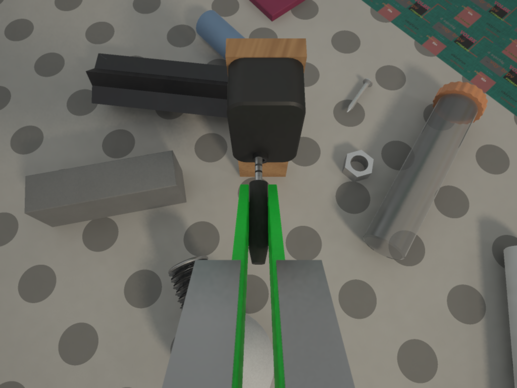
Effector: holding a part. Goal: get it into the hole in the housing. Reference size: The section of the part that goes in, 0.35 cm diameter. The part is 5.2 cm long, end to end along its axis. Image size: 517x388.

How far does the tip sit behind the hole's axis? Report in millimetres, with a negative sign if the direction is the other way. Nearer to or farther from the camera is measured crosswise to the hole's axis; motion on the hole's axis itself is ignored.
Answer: -6
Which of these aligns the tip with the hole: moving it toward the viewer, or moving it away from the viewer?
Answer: away
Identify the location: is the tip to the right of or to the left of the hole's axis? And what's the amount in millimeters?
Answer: 1 mm left
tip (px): (258, 157)
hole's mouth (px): (260, 160)
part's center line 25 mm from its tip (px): (258, 205)
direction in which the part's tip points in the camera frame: [0.00, -0.93, 0.36]
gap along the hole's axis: 1 mm
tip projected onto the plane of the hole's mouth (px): (258, 155)
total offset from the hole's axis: 6 mm
